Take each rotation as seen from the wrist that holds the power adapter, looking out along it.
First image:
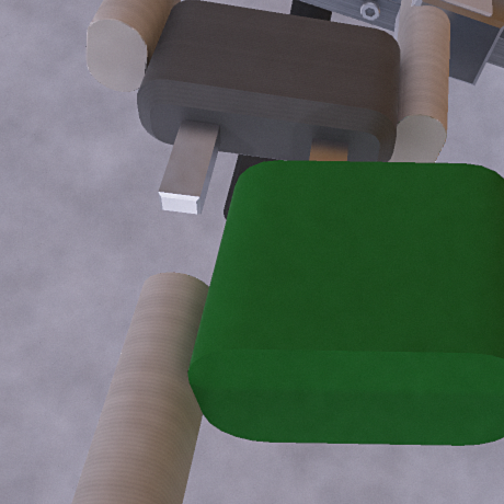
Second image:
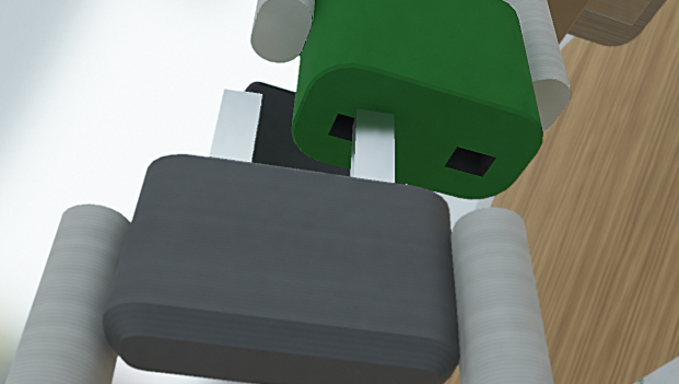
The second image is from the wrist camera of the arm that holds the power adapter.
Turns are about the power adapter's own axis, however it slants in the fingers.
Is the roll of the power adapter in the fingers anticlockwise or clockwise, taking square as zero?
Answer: Clockwise
